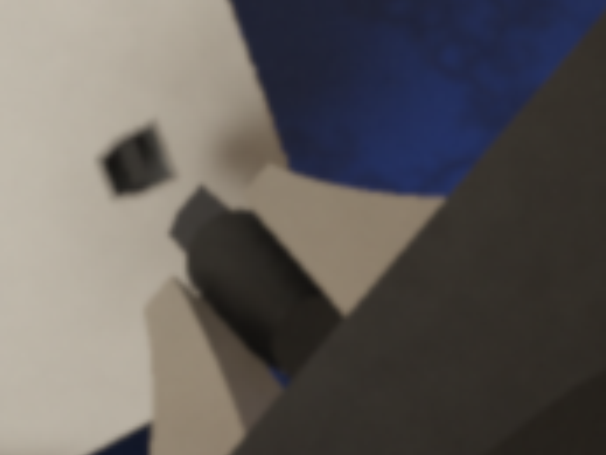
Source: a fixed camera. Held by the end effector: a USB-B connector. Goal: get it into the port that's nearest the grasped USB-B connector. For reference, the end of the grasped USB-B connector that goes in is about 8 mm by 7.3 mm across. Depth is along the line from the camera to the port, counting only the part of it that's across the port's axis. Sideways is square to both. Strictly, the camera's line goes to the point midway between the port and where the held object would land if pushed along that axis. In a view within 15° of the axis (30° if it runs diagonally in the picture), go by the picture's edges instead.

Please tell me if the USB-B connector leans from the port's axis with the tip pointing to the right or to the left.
left
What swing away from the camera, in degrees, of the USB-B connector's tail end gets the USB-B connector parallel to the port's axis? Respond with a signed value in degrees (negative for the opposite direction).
4
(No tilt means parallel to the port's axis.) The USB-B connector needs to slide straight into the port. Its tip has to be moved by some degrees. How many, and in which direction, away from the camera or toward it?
4 degrees, toward the camera.
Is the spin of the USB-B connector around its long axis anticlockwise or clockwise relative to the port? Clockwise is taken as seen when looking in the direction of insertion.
anticlockwise
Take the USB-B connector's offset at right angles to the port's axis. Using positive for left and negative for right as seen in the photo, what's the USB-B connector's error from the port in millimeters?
-3 mm
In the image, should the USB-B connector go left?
Yes
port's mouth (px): (135, 164)
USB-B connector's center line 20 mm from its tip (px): (265, 288)
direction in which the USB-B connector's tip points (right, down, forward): [-0.45, -0.19, 0.87]
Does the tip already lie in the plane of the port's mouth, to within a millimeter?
no
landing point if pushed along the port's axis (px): (154, 156)
